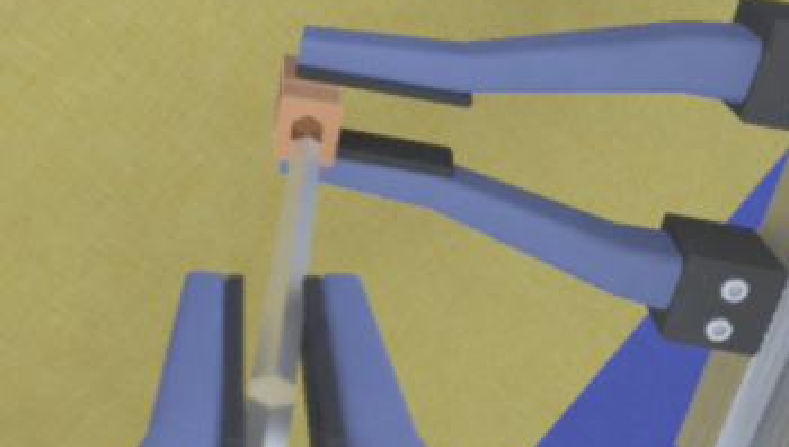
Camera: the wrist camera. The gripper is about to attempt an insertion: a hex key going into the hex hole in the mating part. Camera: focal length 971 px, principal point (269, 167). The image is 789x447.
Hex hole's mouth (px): (307, 132)
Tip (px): (306, 149)
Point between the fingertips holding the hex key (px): (271, 310)
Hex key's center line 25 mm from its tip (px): (295, 223)
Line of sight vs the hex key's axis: 23 degrees
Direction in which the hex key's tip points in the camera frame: [0.09, -0.41, 0.91]
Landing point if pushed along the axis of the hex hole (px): (306, 141)
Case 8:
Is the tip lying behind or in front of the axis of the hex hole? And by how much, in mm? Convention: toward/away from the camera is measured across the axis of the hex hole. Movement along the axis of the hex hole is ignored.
1.6 mm behind
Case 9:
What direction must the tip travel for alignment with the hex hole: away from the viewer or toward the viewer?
Toward
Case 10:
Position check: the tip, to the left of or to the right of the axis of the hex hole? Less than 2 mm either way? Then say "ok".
ok
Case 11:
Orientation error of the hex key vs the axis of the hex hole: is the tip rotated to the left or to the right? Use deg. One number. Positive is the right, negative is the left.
+4
